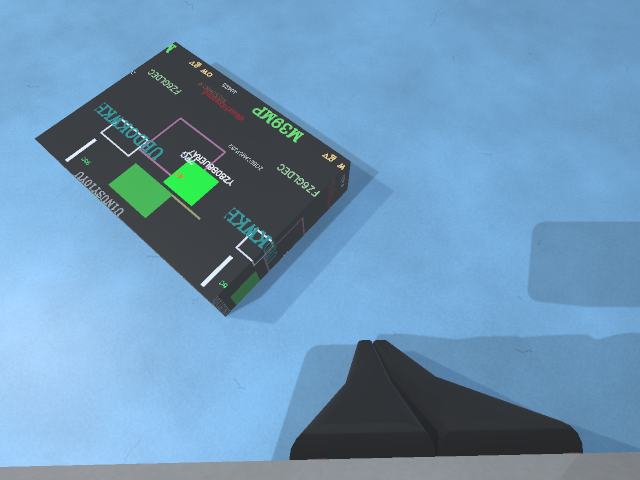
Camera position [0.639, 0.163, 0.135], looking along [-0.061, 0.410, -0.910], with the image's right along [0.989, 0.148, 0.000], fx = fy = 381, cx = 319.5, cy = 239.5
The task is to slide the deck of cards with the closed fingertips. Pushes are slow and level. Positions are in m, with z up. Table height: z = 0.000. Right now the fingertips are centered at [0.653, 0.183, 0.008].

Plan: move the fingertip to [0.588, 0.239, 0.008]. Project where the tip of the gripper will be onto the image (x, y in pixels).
[220, 182]

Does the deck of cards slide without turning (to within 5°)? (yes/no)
yes

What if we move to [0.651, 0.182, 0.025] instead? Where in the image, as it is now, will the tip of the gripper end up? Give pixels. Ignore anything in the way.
[375, 349]

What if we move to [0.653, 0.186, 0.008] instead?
[373, 344]

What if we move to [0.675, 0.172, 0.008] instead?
[443, 401]

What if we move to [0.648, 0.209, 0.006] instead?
[365, 279]
